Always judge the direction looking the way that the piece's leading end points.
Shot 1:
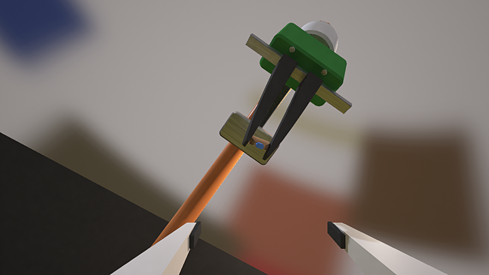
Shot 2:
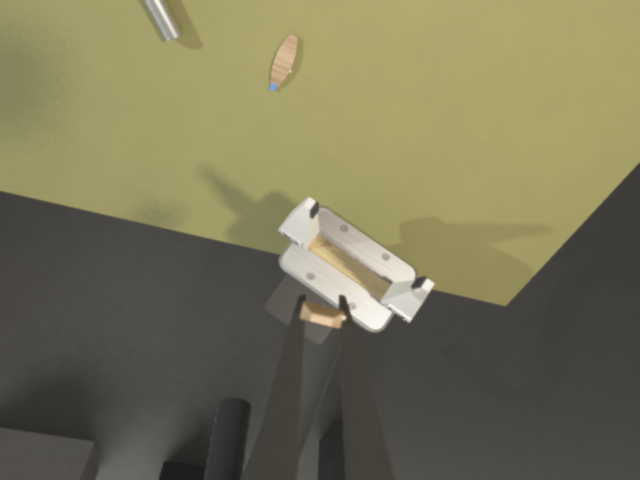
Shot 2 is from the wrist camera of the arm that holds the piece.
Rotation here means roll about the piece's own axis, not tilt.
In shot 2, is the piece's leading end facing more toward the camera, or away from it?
Away

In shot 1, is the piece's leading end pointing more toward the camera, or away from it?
Toward

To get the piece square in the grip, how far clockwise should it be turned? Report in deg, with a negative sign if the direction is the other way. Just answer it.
-13

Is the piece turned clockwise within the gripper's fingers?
Yes
